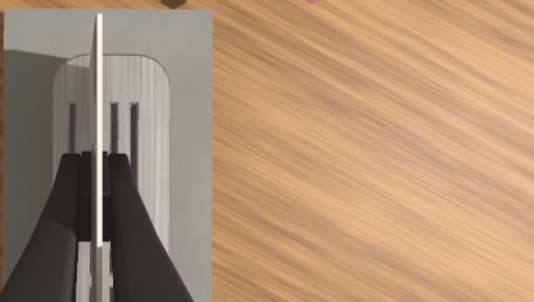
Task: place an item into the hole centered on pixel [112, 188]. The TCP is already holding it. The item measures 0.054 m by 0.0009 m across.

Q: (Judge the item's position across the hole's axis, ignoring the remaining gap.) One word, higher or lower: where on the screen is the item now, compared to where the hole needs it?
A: higher
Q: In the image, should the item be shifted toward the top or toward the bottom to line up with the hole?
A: Toward the bottom
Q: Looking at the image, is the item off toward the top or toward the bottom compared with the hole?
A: It's off toward the top of the image.
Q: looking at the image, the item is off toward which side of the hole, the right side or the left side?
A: the left side
